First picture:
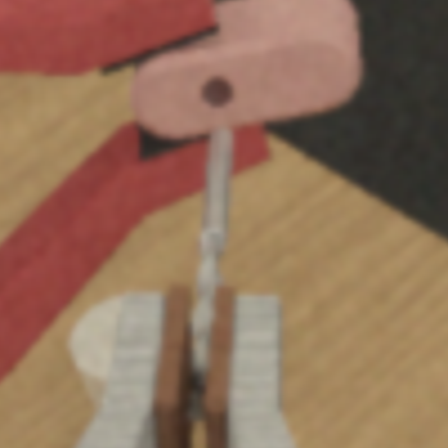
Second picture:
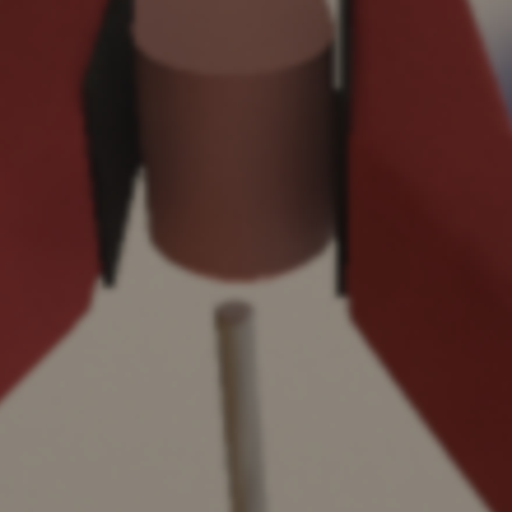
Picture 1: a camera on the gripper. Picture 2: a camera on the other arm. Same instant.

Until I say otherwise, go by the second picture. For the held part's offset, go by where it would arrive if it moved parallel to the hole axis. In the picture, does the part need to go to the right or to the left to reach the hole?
It needs to go to the right.

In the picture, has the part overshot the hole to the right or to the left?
It has overshot to the left.

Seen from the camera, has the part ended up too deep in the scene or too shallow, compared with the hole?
Too deep
